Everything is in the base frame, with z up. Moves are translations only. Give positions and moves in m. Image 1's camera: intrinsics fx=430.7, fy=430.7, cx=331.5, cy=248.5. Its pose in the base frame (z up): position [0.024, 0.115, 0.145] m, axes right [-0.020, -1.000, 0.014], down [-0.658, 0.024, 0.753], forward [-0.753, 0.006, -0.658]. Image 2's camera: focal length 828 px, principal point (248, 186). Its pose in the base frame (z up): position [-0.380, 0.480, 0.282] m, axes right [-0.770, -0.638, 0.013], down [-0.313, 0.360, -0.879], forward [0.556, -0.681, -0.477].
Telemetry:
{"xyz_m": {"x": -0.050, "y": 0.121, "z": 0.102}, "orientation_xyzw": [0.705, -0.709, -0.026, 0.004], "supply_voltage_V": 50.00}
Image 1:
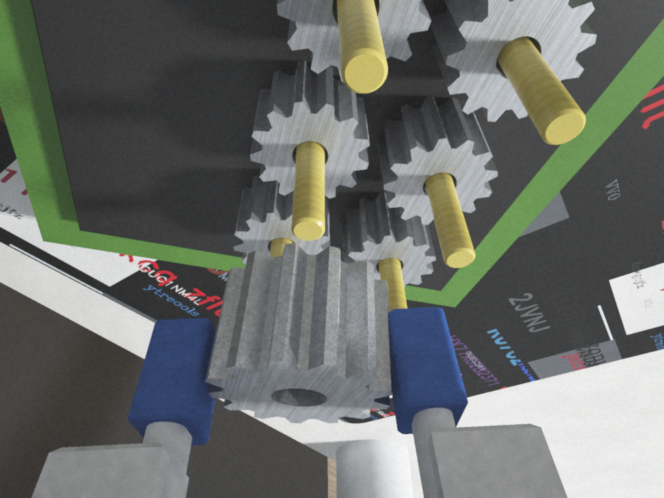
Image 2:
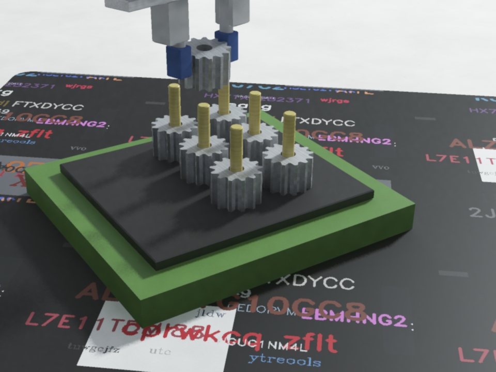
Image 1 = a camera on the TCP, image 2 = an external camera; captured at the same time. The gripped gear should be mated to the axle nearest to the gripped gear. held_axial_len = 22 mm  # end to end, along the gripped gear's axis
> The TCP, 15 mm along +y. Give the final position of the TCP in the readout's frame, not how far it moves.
{"x": -0.050, "y": 0.136, "z": 0.102}

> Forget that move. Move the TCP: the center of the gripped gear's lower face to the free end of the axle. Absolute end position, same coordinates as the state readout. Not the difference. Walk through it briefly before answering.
Now at {"x": -0.050, "y": 0.121, "z": 0.102}
Move by {"x": 0.000, "y": 0.000, "z": -0.017}
x: -0.050 + 0.000 = -0.050
y: 0.121 + 0.000 = 0.121
z: 0.102 - 0.017 = 0.085
=> {"x": -0.050, "y": 0.121, "z": 0.085}

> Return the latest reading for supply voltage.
50.00 V
